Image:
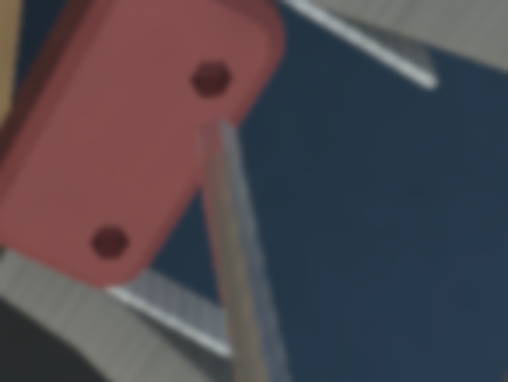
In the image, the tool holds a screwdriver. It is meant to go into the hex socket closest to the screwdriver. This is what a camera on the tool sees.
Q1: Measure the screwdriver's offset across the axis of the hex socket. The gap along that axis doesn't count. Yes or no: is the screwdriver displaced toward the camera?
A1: No

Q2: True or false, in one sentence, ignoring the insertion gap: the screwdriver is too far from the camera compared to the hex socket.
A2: True, it is too far from the camera.

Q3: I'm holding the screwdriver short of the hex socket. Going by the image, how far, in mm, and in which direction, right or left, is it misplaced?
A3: 0.7 mm, left
